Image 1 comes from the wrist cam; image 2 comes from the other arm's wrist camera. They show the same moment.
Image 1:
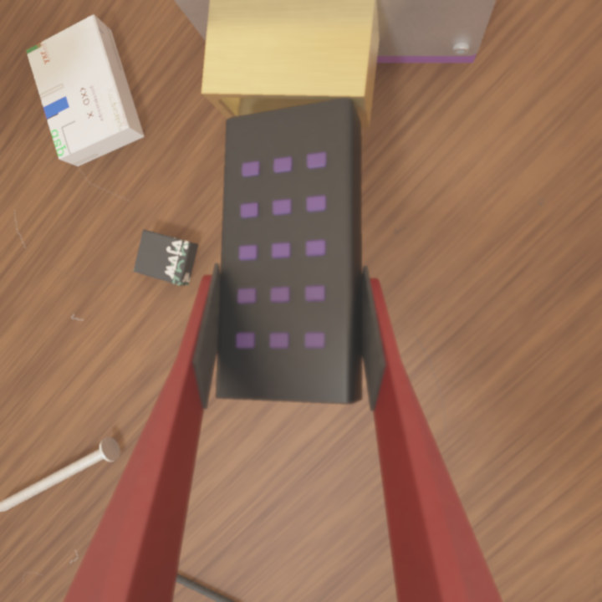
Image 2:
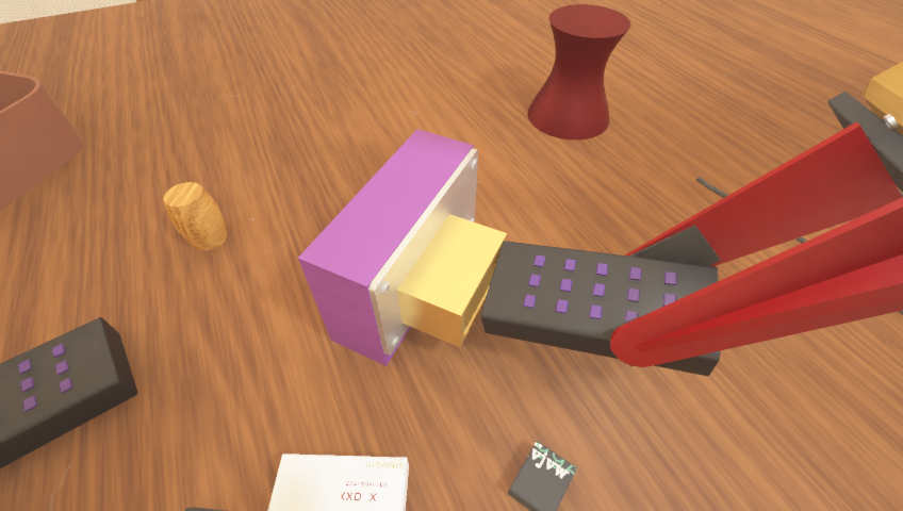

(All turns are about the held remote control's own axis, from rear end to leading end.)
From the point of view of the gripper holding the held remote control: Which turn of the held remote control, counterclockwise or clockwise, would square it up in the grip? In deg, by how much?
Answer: 19° clockwise
